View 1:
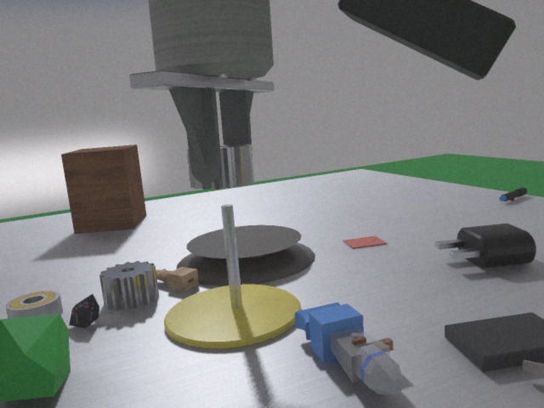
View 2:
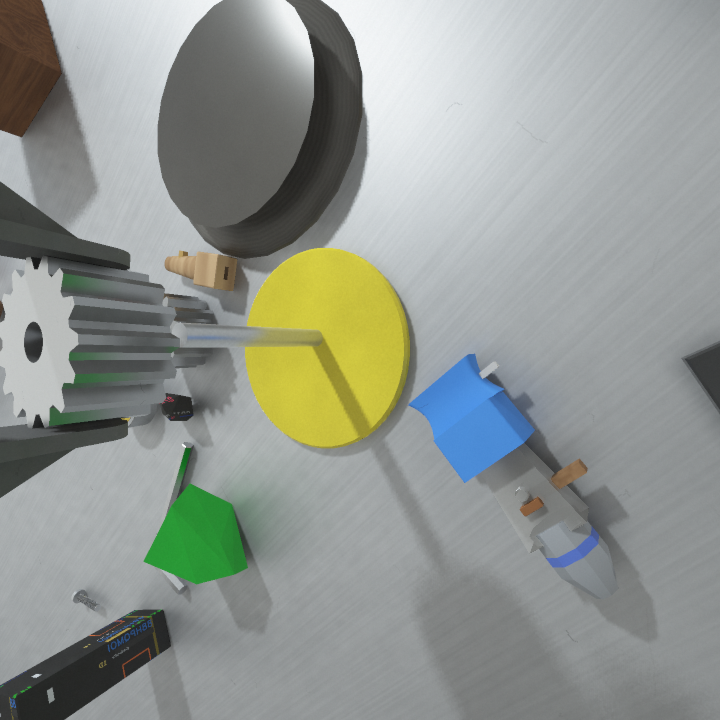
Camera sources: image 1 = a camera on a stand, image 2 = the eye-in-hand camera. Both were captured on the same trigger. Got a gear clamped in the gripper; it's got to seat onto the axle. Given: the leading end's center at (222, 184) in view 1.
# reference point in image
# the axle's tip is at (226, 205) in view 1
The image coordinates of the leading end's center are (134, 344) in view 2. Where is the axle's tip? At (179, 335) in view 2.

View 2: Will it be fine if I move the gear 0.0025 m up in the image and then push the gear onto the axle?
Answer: Yes. It's already straight, so go ahead.

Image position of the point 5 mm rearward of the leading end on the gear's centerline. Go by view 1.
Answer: (221, 175)

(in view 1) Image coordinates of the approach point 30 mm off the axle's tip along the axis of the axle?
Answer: (221, 151)

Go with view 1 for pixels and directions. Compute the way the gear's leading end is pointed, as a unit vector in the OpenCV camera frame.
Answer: [0.07, 0.98, 0.18]

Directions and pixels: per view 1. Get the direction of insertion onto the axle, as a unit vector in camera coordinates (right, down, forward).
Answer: [0.08, 0.98, 0.20]

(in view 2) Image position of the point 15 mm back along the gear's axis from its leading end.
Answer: (63, 343)

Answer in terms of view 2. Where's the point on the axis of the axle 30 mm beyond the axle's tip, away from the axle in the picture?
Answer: (48, 332)

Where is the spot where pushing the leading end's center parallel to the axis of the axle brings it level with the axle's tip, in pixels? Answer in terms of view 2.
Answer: (179, 344)

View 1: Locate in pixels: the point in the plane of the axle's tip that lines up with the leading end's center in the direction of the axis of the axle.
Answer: (224, 206)

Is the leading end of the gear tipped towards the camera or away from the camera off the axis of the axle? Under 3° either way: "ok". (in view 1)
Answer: ok

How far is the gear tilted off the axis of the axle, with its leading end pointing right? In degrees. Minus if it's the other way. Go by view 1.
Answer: -1
